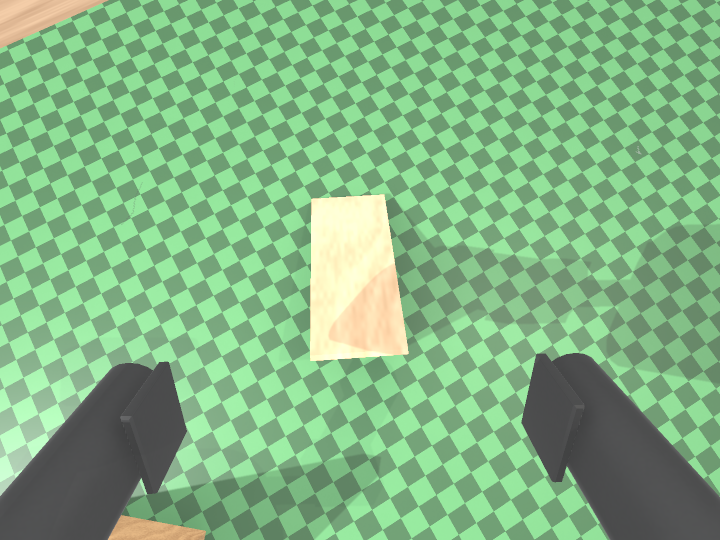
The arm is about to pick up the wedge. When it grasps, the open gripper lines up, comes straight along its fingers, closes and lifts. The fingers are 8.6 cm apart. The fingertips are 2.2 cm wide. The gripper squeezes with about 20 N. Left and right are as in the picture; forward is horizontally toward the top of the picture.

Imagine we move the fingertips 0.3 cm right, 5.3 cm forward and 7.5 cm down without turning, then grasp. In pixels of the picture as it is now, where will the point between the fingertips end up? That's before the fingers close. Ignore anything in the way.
[360, 251]

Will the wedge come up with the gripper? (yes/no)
yes
